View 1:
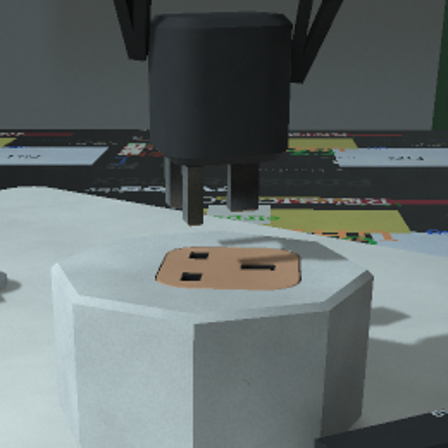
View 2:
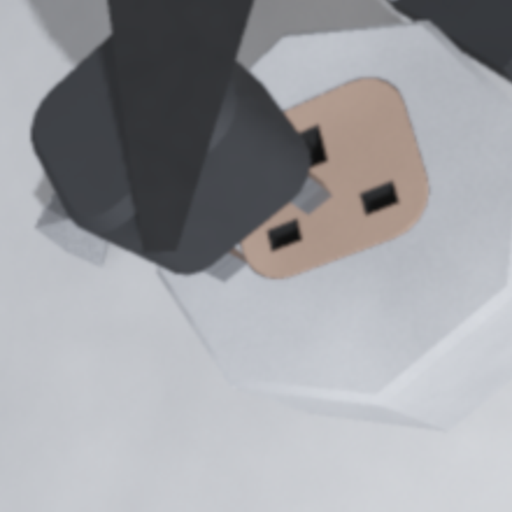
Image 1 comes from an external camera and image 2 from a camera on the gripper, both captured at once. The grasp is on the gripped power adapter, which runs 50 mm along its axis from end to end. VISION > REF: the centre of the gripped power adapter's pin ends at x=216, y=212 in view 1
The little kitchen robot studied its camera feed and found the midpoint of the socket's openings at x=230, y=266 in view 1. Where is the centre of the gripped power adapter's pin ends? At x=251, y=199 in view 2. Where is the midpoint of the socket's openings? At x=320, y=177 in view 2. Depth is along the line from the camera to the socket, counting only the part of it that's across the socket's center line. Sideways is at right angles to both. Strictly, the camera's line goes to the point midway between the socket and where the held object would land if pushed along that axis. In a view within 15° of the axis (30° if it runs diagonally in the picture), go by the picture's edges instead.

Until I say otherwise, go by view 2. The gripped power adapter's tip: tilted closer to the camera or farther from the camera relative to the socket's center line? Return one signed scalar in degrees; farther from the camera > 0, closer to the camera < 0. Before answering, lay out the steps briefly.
Tip at x=251, y=199
50 mm back along its center line: x=120, y=112
If it were straight, that would be at x=116, y=112
The difference has a component of 4.1 px closer to the camera
At about 4.44 px/mm, that's 4.1 / 4.44 = 0.9 mm
Its tail end leans asin(0.9 / 50) = 1° that way, so its tip points farther from the camera
Answer: 1

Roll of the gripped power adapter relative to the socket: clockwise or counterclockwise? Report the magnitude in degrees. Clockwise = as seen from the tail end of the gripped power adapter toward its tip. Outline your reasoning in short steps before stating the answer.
Across its tip, its midline runs from x=200, y=241 to x=304, y=155
Matched to the socket, that would run from x=192, y=222 to x=313, y=174
So it's rolled about 19° counterclockwise
Answer: Counterclockwise, 19 degrees

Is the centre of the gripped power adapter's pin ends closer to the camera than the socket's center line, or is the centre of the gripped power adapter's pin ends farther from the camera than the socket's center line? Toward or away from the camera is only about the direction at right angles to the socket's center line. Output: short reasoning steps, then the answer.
View 2: tip at x=251, y=199, socket at x=320, y=177
View 1: tip at x=216, y=212, socket at x=230, y=266
Let g be the gap along the axis, d the offset away from view 2's camera, and s the offset downward in view 2
s ≈ 12.0 mm
In view 2 it looks 8.4 mm out along the axis: 0.51 g + 0.86 d - 0.04 s = 8.4
In view 1 it looks 14.9 mm out along the axis: 0.97 g + 0.14 d + 0.22 s = 14.9
Solving: g = 12.2 mm, d = 3.1 mm
Answer: Farther
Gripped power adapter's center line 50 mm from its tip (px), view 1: x=217, y=15
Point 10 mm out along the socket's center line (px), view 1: x=230, y=229
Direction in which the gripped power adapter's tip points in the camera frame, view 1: [0.02, 0.90, 0.43]
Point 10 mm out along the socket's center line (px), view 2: x=300, y=162
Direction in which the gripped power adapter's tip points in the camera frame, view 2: [0.52, 0.29, 0.81]
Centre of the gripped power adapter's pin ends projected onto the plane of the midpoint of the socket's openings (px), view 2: x=277, y=216
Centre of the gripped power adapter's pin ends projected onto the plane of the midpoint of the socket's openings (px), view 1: x=216, y=255
